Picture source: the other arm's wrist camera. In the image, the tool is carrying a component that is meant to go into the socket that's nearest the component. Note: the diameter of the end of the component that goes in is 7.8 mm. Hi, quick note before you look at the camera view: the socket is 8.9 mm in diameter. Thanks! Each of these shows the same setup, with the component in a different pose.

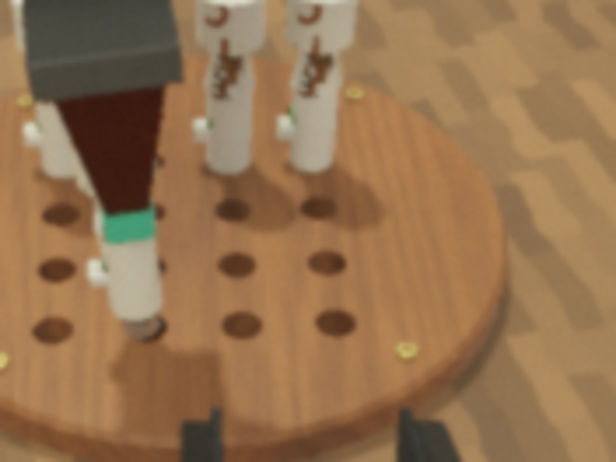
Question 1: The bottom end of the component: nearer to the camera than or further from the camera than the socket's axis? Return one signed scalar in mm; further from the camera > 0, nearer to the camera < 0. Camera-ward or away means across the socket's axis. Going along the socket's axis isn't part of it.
-3.2

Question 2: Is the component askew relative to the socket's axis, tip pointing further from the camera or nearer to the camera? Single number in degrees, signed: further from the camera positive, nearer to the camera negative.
2.5

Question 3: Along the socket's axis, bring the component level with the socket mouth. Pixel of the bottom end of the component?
(140, 338)

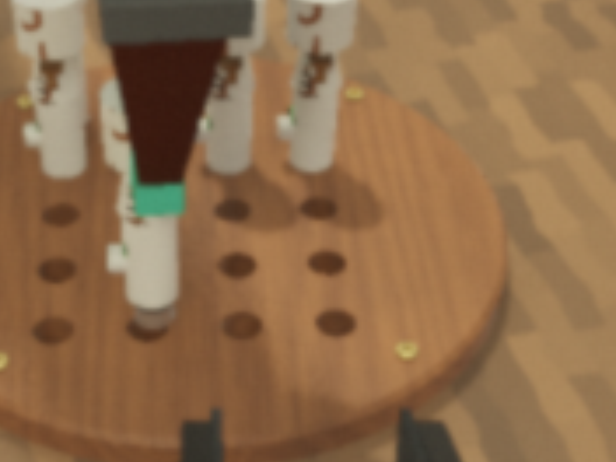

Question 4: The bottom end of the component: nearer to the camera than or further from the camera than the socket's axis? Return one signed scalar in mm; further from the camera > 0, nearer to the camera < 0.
-2.4

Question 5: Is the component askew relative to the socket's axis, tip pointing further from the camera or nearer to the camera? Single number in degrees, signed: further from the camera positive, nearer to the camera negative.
-2.4

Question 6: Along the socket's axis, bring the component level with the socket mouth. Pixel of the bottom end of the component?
(154, 335)

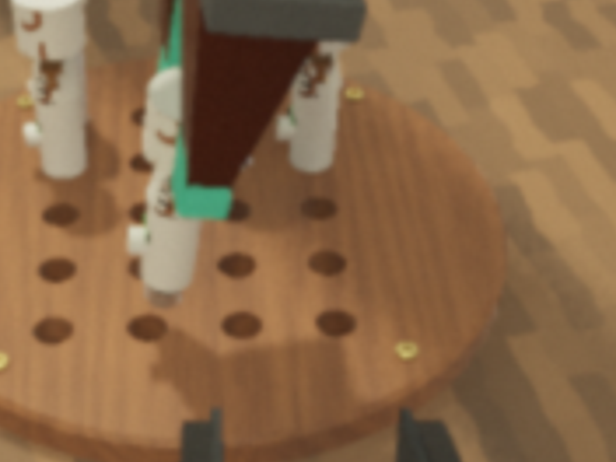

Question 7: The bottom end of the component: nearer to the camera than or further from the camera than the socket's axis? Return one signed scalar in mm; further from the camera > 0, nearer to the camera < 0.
0.4

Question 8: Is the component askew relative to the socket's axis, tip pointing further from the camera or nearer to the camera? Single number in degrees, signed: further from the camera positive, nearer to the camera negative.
7.2

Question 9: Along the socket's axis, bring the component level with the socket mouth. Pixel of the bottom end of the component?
(164, 325)

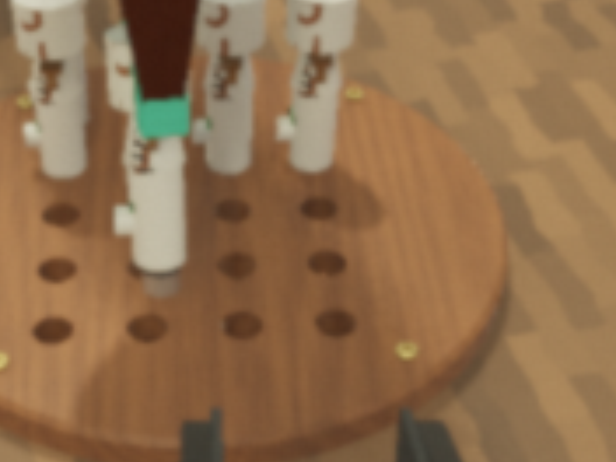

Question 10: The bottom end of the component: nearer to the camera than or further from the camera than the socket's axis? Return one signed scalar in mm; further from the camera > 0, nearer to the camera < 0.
-1.1

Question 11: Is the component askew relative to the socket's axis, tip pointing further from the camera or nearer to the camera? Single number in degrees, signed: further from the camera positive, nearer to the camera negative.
-13.7

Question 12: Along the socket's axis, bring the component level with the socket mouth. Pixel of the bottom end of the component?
(163, 330)

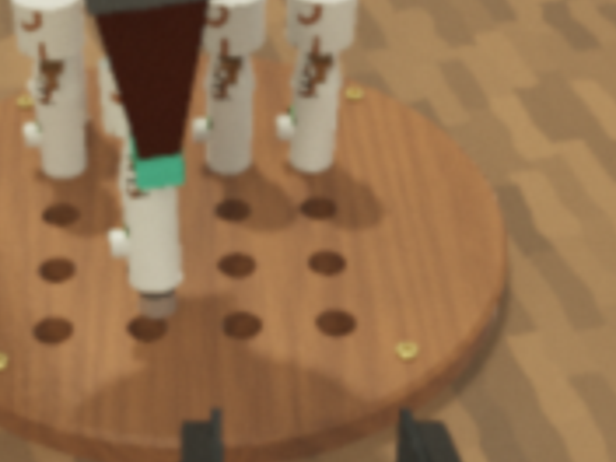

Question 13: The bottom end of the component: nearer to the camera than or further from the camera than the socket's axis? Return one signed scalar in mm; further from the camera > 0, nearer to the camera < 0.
-0.8

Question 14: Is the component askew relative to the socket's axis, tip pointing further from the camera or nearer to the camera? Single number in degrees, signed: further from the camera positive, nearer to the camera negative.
-14.3

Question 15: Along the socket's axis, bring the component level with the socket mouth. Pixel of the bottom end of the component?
(158, 330)

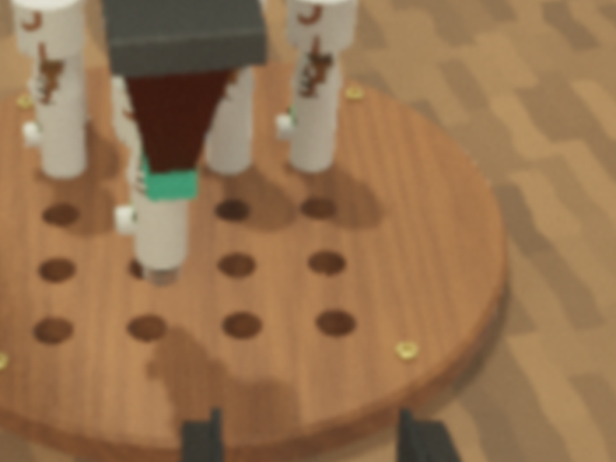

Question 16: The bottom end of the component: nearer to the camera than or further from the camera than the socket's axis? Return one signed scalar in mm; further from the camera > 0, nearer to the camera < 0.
2.9

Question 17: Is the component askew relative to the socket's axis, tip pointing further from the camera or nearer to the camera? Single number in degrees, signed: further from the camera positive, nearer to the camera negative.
8.0

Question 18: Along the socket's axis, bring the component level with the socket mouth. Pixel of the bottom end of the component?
(164, 318)

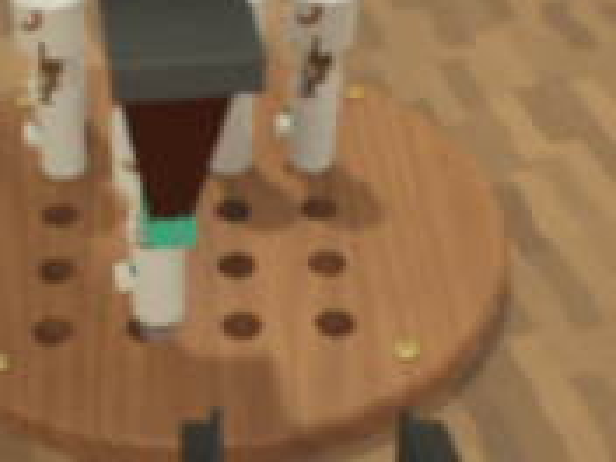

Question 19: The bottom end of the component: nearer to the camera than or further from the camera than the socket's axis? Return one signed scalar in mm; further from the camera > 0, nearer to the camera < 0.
-5.2

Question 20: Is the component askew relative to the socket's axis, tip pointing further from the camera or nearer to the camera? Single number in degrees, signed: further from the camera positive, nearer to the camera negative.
2.6

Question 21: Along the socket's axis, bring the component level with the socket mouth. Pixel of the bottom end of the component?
(161, 344)

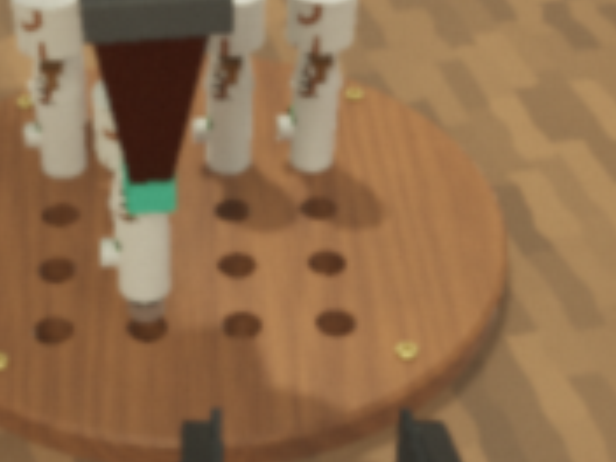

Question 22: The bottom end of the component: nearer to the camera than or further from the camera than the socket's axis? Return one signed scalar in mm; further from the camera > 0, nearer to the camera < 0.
0.0

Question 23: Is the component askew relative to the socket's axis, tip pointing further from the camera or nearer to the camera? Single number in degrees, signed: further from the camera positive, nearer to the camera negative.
0.0

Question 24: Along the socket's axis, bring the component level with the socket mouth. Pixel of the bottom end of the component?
(147, 327)
